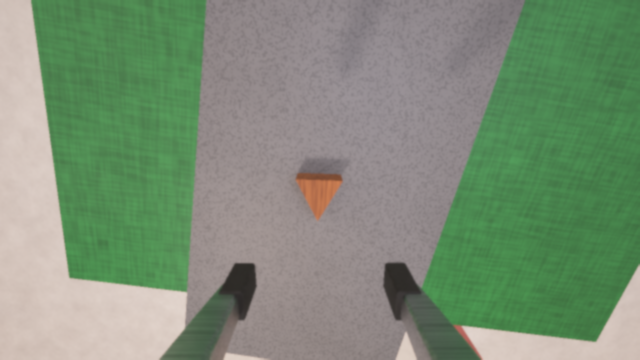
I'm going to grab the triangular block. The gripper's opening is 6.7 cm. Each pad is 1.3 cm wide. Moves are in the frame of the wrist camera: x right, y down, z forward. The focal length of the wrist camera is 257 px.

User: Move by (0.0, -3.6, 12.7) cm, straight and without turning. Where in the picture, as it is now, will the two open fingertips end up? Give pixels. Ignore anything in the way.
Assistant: (287, 193) and (352, 193)

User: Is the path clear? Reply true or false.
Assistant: true

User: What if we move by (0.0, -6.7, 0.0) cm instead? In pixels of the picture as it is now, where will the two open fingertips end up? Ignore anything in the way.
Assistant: (256, 148) and (383, 148)

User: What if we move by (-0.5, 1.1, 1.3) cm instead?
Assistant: (252, 285) and (369, 285)

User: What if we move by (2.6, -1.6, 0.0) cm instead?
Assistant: (306, 244) and (433, 244)
